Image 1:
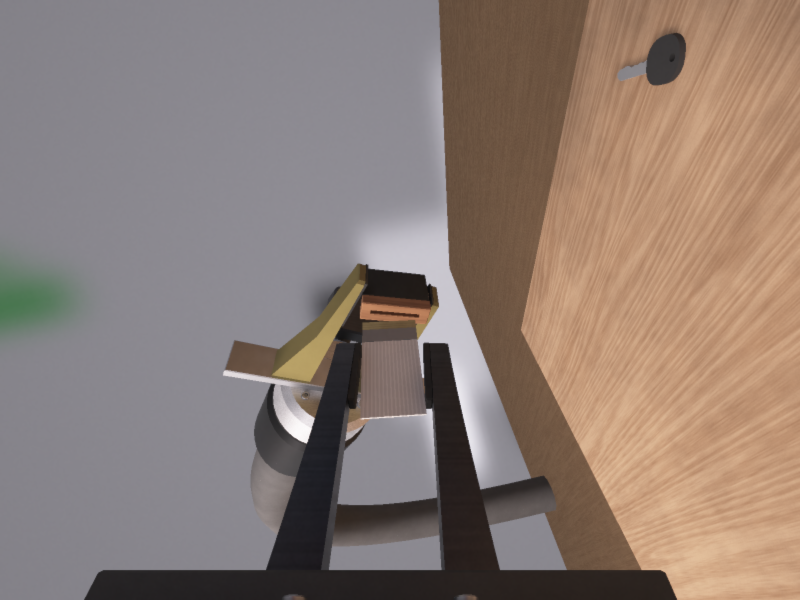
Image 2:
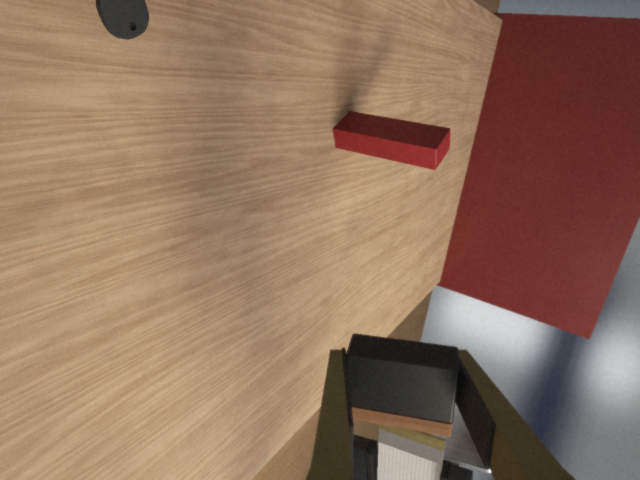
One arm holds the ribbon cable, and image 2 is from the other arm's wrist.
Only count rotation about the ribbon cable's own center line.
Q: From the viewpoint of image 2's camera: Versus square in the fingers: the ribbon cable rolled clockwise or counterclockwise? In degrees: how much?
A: 0°
